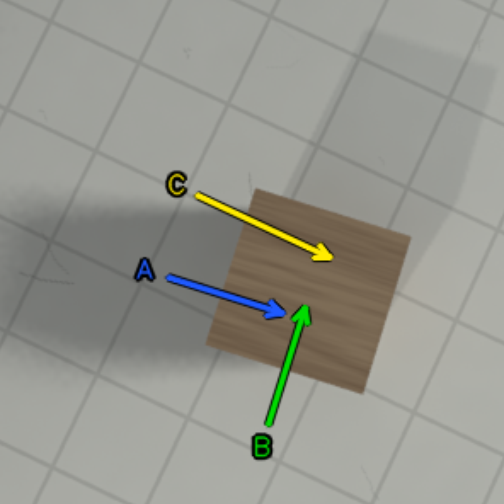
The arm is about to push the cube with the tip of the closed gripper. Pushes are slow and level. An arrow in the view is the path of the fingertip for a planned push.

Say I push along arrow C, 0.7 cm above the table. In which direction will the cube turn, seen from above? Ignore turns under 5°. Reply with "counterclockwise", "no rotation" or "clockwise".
clockwise
